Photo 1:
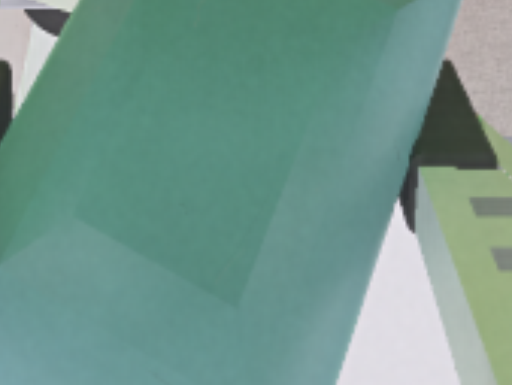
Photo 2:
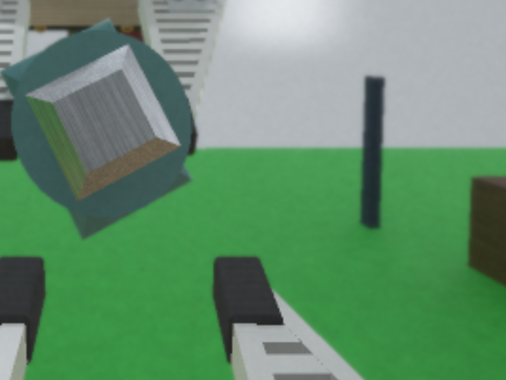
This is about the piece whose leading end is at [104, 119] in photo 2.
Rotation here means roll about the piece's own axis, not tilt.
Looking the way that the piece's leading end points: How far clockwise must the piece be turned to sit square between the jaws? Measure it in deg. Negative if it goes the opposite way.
-26
